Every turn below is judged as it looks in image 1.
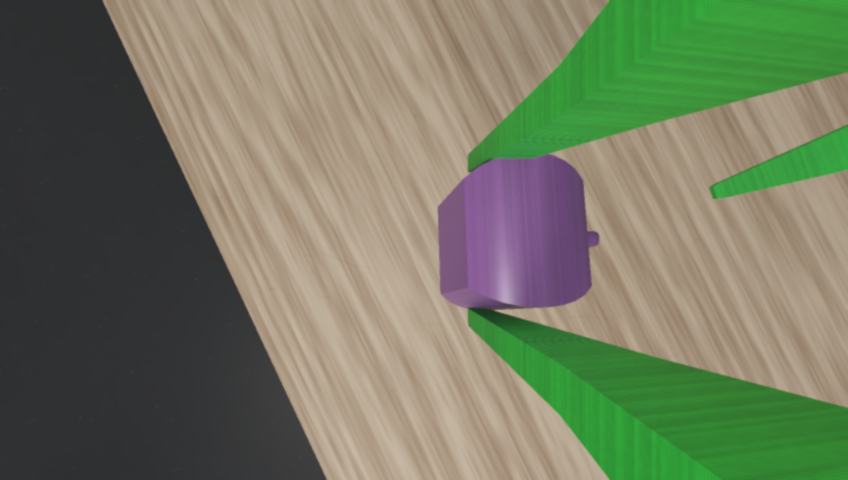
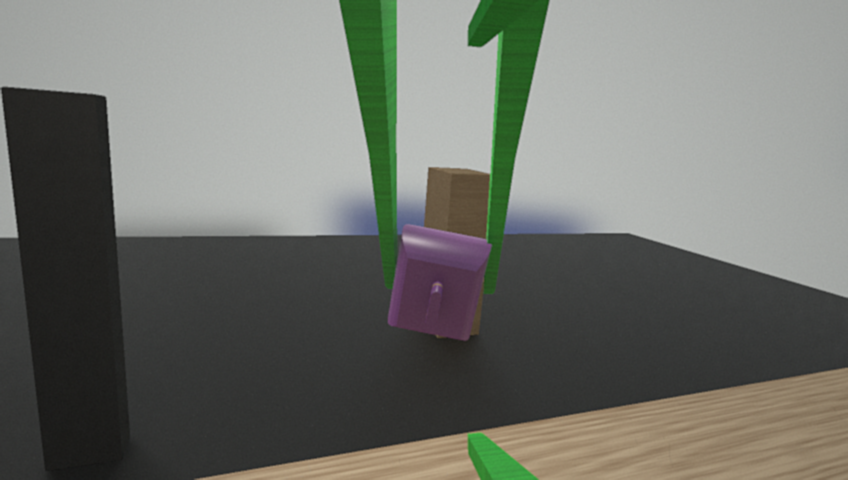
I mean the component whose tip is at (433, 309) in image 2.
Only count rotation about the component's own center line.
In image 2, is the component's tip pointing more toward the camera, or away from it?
toward
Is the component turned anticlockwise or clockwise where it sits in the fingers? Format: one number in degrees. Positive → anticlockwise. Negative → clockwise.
9
